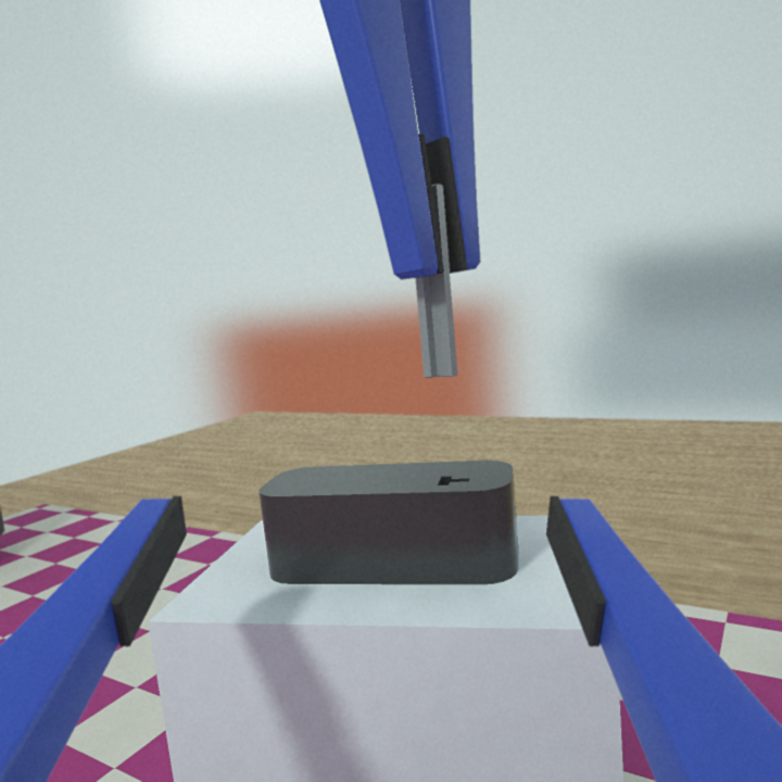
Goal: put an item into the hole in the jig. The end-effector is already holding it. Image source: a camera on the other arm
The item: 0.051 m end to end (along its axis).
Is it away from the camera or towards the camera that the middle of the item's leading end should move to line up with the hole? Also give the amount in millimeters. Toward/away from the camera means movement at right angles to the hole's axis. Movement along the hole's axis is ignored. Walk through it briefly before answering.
Tip at (443, 376), hole at (454, 480)
Gap along the axis ≈ 28.6 mm
Pushed straight in, it lands at (452, 475)
Its miss has a component of 5.4 px away from the camera
Scale that way ≈ 1.02 px/mm
Offset = 5.4 / 1.02 = 5.3 mm
Final answer: towards, 5.3 mm

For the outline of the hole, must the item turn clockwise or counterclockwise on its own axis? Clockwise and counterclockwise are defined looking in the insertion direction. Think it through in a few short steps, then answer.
Across its tip, its midline runs from (433, 375) to (455, 376)
Matched to the hole, that would run from (430, 377) to (458, 375)
So it's rolled about 31° clockwise
Final answer: counterclockwise
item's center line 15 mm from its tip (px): (439, 322)
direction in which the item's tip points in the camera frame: [0.10, 0.98, 0.15]
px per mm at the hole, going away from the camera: 1.1
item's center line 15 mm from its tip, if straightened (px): (439, 322)
